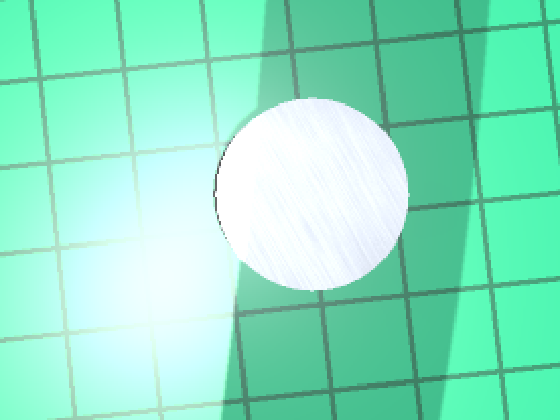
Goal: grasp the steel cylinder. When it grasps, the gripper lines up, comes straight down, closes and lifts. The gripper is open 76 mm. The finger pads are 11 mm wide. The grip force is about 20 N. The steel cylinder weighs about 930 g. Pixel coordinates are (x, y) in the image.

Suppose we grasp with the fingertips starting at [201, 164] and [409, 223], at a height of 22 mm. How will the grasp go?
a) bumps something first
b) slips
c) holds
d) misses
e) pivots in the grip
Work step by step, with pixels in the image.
Way in: clear.
The fingers overlap it by 14 mm from their tips.
Width at the pads: 64 mm
Once gripped, the pads press on it head-on.
Weight: about 930 g
Center of mass: [306, 193], 1 mm horizontally from the middle of where it's gripped
The pads can hold that.
Answer: c
